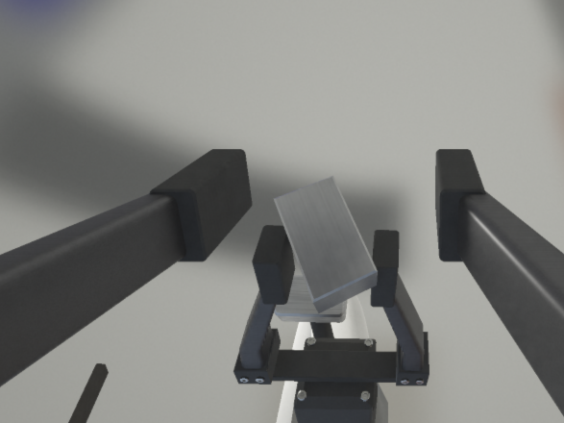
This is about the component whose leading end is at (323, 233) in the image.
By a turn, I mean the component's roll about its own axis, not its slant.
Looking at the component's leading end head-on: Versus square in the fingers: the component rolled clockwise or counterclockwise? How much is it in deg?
Counterclockwise, 28°
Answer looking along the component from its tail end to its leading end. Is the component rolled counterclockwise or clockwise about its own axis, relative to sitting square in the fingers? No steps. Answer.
Clockwise
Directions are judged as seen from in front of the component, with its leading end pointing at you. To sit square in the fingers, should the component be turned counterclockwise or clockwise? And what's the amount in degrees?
Clockwise, 28°
